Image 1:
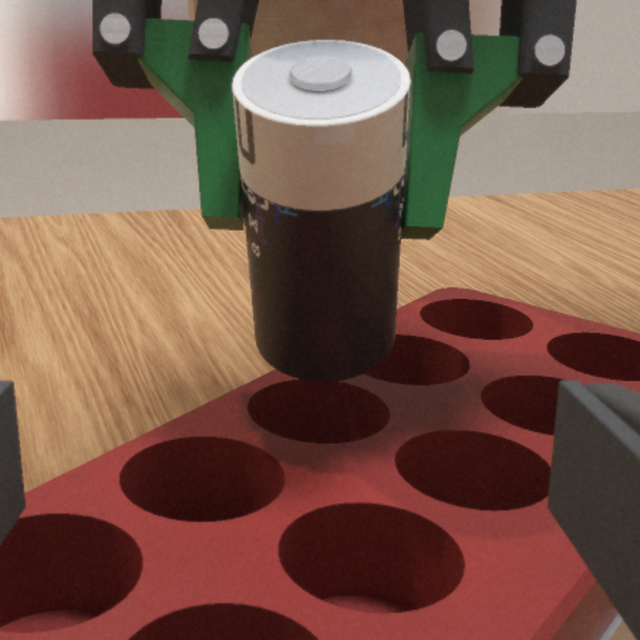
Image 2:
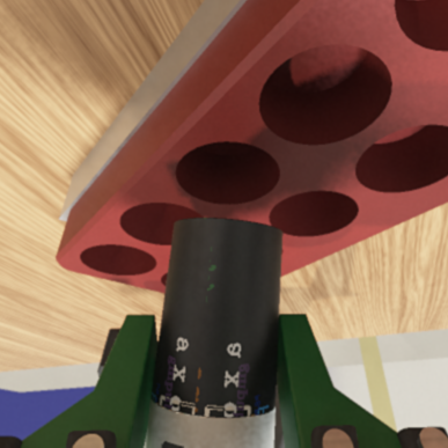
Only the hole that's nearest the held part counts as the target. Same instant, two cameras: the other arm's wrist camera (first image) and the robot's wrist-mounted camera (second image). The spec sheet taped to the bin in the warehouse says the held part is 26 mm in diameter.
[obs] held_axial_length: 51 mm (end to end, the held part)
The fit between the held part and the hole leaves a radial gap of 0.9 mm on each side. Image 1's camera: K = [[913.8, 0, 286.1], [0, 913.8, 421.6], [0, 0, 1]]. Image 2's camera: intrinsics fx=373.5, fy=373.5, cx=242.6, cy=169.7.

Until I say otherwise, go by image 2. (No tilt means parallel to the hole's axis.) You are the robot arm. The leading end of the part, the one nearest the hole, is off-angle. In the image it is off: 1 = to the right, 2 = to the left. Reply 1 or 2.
1
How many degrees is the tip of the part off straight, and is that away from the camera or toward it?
19°, toward the camera
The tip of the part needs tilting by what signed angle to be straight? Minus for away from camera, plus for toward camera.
-19°
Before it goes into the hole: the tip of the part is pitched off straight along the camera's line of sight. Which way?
Toward the lens
